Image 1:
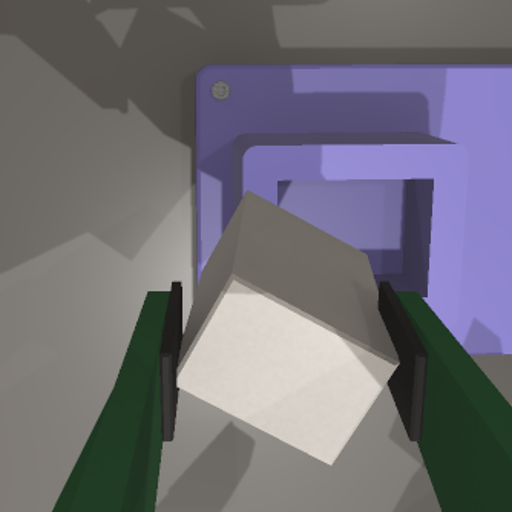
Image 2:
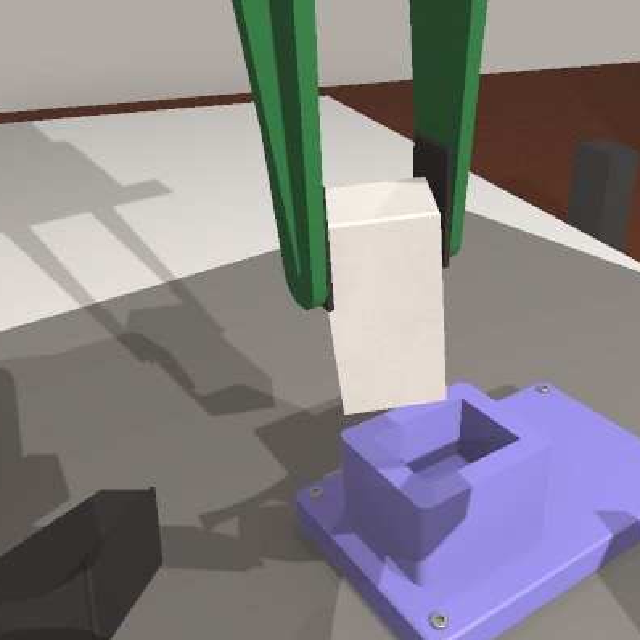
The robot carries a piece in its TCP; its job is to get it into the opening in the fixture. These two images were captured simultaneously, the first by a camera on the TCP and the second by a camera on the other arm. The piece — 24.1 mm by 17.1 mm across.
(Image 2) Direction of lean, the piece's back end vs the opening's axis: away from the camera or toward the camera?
toward
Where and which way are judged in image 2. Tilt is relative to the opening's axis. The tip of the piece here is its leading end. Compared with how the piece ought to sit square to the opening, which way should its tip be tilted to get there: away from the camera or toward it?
Toward it
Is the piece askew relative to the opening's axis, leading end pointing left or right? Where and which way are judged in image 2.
right
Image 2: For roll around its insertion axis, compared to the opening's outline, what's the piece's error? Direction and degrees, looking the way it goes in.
Clockwise 28°
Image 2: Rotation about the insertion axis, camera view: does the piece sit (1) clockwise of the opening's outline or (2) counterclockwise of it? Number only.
1
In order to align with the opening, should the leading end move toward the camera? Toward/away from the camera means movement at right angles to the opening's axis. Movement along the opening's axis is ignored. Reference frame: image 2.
no
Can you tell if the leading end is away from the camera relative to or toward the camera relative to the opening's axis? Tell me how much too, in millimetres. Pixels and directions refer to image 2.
toward, 10.0 mm
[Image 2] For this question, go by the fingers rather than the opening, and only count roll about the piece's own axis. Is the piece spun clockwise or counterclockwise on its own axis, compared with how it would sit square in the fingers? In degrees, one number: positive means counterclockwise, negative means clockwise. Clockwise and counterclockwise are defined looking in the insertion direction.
-28
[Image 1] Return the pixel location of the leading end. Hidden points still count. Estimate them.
(283, 261)
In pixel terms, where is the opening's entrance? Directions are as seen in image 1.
(354, 240)
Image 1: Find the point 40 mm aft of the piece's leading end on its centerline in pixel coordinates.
(283, 347)
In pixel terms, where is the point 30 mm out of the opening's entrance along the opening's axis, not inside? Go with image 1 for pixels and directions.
(389, 275)
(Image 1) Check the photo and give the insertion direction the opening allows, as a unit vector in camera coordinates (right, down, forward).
[-0.07, -0.25, 0.96]
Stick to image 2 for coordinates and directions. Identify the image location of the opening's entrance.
(446, 437)
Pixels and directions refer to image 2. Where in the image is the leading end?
(391, 386)
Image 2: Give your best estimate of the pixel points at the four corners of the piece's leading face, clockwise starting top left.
(341, 372), (432, 359), (443, 400), (346, 414)
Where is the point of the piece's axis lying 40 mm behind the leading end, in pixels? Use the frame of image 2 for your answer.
(377, 239)
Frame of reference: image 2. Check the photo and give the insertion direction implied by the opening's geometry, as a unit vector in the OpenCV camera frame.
[-0.01, 0.84, 0.54]
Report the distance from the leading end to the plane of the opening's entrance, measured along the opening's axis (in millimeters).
22.8 mm
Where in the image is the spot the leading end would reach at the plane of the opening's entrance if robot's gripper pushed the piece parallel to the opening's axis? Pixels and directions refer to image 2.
(391, 459)
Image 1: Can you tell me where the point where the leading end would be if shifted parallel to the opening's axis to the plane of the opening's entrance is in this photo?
(269, 236)
